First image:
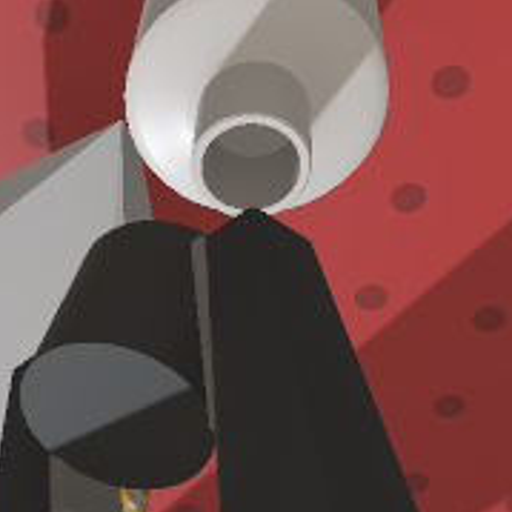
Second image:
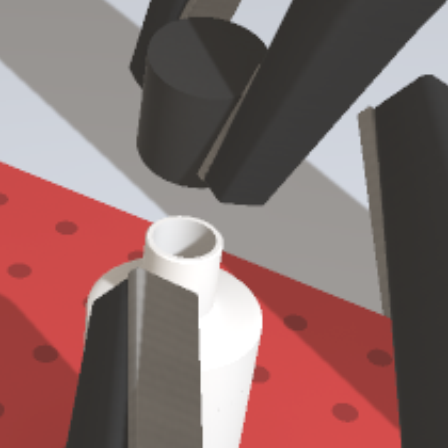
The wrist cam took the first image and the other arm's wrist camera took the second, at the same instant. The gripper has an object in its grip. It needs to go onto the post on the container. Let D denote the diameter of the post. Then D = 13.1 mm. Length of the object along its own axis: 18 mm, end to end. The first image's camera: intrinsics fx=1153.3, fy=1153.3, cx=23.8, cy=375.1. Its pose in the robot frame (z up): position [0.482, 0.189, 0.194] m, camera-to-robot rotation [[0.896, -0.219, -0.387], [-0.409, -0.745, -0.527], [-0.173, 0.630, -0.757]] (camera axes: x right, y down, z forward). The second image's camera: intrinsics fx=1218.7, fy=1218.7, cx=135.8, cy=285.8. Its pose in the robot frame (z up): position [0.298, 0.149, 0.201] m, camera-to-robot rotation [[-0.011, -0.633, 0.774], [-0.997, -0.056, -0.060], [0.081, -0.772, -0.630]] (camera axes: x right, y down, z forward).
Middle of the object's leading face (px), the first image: (168, 293)
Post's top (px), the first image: (250, 167)
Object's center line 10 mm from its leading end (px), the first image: (139, 361)
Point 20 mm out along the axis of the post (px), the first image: (245, 270)
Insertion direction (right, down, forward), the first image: [0.17, -0.63, 0.76]
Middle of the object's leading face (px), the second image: (194, 147)
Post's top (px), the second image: (184, 238)
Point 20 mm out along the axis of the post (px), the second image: (198, 136)
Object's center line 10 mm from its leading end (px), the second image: (202, 97)
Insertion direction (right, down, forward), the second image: [-0.08, 0.77, 0.63]
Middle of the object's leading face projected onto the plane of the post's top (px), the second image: (178, 264)
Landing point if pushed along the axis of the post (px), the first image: (184, 177)

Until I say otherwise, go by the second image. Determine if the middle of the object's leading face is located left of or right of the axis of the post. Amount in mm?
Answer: 0.4 mm left

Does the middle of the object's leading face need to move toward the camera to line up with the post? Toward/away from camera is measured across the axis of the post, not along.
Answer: No

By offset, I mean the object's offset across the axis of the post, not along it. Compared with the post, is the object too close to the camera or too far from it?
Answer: Too close

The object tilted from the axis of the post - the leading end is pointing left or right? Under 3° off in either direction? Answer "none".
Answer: none

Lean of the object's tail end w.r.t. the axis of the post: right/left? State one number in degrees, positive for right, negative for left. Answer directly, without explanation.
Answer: +2

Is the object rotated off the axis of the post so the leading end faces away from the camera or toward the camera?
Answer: Away

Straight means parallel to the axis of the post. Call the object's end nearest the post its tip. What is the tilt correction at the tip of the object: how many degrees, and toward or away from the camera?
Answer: 11° toward the camera
